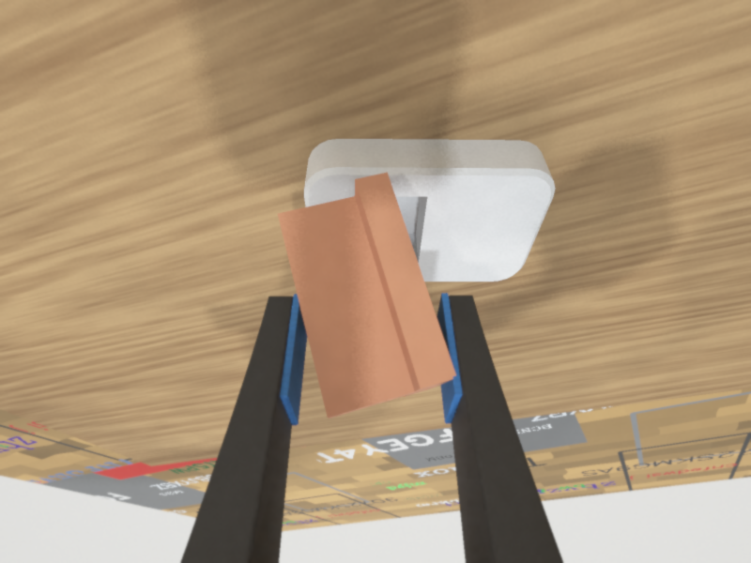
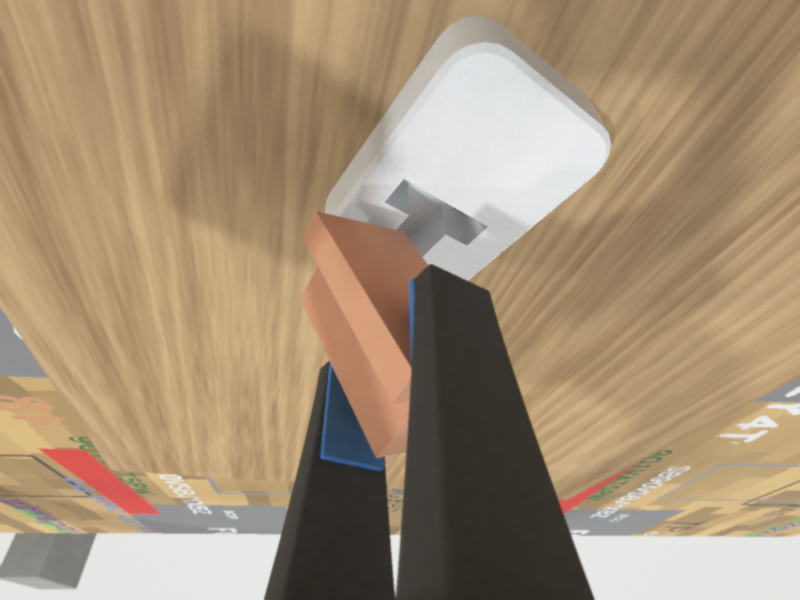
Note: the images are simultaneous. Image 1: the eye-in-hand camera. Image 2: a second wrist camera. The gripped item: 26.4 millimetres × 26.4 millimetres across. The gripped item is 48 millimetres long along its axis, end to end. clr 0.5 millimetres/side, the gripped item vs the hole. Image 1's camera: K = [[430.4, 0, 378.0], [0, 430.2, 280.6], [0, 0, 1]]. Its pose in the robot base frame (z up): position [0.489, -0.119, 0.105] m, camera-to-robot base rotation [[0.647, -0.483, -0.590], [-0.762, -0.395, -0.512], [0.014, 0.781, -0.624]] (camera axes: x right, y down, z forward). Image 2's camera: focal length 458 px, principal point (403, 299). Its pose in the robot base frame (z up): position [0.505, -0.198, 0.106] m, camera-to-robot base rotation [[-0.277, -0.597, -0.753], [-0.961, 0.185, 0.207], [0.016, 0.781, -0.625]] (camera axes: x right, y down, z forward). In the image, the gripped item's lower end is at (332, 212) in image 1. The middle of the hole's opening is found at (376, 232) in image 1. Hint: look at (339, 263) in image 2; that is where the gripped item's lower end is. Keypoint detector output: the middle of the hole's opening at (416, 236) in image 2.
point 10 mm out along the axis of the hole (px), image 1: (377, 257)
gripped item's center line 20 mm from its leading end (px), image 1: (353, 284)
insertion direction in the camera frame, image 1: [-0.01, -0.78, 0.62]
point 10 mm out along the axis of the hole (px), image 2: (417, 263)
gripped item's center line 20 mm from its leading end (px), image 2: (371, 317)
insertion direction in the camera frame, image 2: [-0.02, -0.78, 0.62]
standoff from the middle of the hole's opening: 10 mm
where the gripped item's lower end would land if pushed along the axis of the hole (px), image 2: (341, 237)
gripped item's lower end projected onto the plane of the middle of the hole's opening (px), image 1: (334, 187)
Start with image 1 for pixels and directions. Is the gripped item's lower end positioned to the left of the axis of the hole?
yes
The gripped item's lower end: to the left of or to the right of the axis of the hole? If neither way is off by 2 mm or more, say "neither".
left
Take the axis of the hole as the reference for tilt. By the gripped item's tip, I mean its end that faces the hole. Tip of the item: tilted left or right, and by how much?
Left by 17°
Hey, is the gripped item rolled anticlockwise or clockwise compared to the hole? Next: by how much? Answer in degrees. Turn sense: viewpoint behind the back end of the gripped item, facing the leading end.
0 deg
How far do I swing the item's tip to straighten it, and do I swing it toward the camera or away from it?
20°, away from the camera
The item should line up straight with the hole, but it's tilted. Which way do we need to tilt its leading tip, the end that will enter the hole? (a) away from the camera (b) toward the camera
a
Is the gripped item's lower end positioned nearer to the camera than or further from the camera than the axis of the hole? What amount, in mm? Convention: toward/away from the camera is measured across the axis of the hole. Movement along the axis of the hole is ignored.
16 mm nearer
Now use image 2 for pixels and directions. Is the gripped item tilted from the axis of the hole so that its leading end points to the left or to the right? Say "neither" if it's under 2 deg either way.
left
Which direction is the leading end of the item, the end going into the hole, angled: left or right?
left
